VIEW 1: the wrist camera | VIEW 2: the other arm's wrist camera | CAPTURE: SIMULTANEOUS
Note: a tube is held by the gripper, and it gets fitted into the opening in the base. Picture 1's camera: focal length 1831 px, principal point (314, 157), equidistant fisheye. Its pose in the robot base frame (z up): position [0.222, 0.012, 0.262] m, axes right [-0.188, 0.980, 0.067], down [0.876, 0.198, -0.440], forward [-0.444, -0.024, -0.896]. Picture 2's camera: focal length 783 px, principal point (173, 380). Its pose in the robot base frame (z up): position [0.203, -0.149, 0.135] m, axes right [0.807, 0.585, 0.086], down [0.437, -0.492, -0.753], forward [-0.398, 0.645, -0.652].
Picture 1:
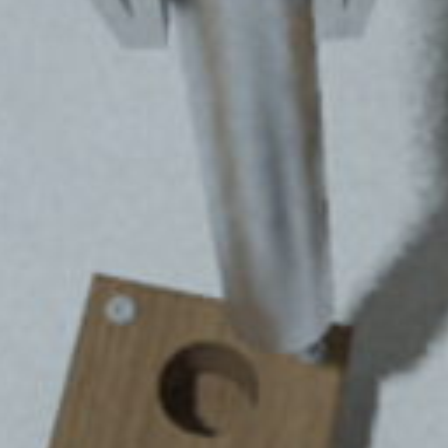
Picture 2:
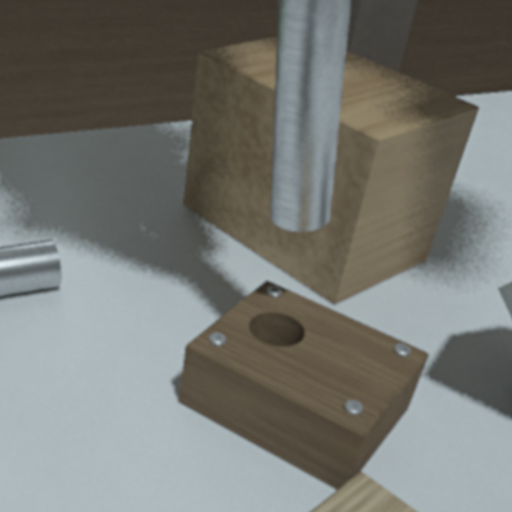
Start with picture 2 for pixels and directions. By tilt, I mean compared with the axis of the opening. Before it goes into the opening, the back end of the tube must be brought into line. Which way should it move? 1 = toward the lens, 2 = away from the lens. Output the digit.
2
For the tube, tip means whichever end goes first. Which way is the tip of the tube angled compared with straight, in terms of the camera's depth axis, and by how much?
Away from the camera, 5°
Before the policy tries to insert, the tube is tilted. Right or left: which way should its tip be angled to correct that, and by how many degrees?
Left, 7 degrees
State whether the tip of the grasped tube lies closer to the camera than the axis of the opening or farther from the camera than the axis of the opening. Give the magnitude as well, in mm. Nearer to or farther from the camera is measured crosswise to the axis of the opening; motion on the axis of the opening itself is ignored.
8.9 mm farther
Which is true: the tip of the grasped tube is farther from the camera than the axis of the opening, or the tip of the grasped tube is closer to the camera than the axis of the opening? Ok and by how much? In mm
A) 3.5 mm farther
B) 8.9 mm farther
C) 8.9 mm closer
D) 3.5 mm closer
B
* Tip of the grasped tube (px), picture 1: (279, 304)
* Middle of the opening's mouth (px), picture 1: (208, 388)
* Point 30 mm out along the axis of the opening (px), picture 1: (211, 310)
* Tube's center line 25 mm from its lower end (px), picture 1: (267, 203)
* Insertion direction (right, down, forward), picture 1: [-0.07, 0.44, 0.90]
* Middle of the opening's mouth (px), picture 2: (276, 329)
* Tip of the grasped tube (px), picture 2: (300, 215)
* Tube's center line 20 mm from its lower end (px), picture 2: (305, 135)
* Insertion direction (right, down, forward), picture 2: [-0.09, 0.75, 0.65]
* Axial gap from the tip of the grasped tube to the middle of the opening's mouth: 27.2 mm
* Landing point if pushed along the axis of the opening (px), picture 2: (280, 309)
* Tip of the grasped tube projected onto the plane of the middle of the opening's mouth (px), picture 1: (270, 375)
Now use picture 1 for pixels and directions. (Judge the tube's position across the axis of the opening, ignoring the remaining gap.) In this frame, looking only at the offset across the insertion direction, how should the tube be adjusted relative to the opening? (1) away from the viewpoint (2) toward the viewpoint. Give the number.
2
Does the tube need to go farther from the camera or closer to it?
Closer to the camera, by 2.8 mm.
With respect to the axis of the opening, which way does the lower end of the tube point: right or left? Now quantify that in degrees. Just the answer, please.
6 degrees right
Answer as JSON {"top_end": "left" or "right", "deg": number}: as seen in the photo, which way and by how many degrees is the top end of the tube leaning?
{"top_end": "left", "deg": 6}
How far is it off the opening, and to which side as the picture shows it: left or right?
8.5 mm to the right
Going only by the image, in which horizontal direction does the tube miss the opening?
Rightward
